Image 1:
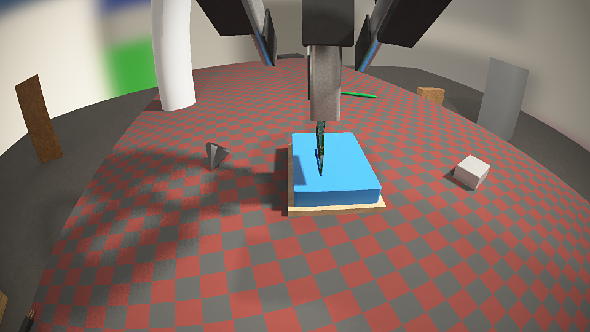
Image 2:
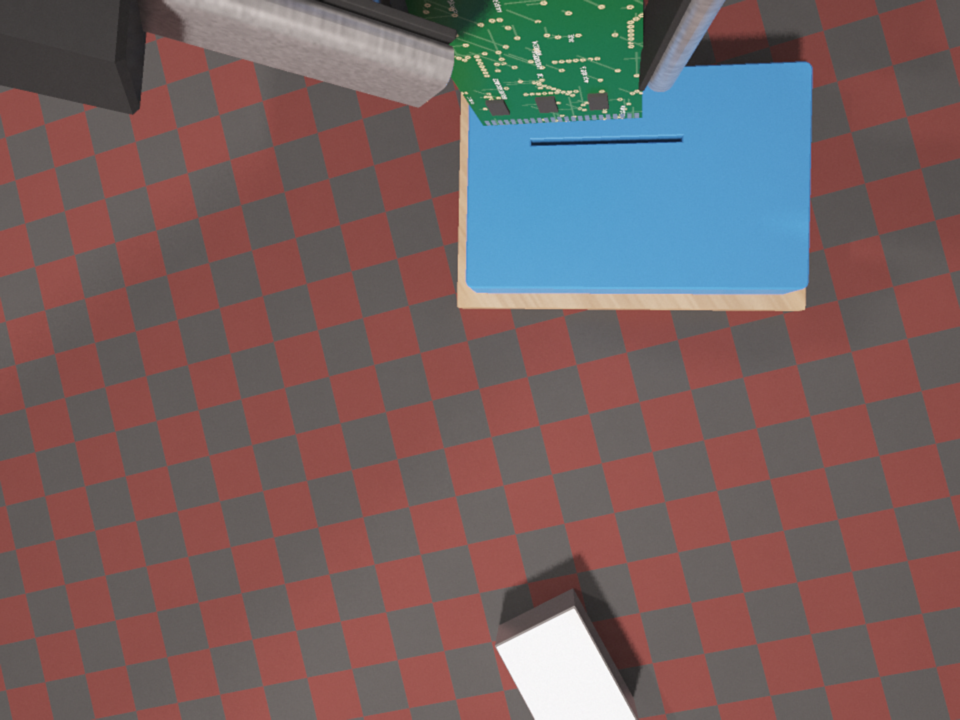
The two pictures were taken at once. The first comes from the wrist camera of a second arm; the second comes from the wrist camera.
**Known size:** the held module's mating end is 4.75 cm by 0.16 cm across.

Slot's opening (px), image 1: (317, 160)
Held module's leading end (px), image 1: (318, 154)
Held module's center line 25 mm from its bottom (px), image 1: (319, 128)
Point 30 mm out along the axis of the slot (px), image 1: (318, 130)
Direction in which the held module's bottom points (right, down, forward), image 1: [0.02, 0.76, 0.65]
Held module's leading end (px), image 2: (560, 119)
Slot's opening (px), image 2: (605, 140)
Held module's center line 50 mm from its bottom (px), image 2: (531, 31)
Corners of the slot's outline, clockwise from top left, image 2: (531, 139), (682, 135), (682, 141), (531, 145)
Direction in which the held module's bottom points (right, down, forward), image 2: [0.26, 0.01, 0.97]
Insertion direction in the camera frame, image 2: [0.12, 0.00, 0.99]
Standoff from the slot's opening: 15 mm
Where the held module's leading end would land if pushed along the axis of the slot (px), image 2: (559, 137)
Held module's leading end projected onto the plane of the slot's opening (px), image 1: (318, 169)

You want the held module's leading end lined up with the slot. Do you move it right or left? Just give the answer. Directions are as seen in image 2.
Right

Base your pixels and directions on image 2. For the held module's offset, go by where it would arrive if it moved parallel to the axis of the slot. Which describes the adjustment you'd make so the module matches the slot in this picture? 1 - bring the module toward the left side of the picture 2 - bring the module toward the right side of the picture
2

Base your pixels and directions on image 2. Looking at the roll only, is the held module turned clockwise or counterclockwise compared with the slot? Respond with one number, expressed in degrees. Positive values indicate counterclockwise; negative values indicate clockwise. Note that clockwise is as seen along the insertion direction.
-2

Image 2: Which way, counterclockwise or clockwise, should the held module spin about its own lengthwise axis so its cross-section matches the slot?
Counterclockwise

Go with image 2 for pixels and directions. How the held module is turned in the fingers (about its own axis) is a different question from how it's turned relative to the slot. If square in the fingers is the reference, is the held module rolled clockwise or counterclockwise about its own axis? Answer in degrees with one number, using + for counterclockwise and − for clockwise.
1

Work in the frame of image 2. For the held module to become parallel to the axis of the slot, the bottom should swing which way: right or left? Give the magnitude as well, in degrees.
Left, 8°

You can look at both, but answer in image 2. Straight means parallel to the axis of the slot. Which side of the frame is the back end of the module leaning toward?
Left

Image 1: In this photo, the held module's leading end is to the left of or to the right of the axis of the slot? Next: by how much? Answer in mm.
Right, 1 mm

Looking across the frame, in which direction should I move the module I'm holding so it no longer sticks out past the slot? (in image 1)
To the left.
